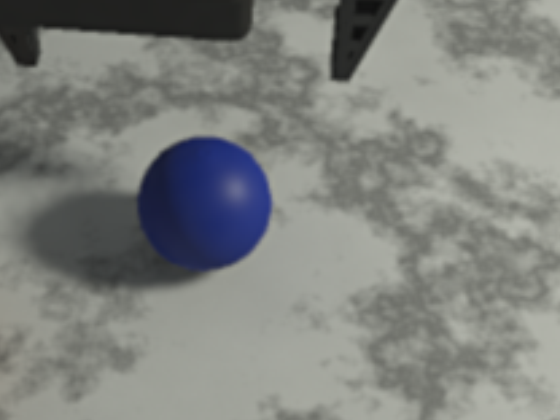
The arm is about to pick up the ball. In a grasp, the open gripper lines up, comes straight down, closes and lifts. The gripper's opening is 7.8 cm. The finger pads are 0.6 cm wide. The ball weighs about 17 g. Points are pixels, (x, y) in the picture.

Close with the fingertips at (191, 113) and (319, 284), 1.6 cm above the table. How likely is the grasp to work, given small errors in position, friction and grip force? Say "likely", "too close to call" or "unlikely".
too close to call
